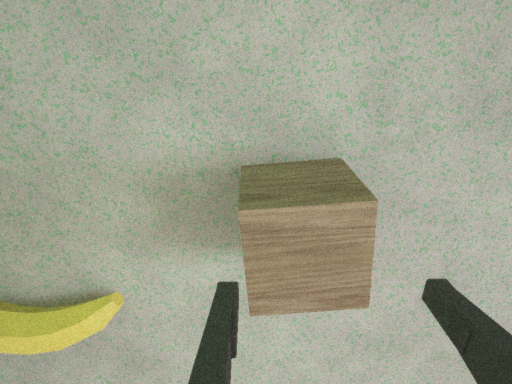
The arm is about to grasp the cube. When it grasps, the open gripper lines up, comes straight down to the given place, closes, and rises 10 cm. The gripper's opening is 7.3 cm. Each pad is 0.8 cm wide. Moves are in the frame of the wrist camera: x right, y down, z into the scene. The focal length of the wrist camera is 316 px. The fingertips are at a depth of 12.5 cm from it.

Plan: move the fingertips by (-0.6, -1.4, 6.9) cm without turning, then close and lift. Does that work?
Yes

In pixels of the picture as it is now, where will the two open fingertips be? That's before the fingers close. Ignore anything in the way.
(234, 233) and (353, 232)
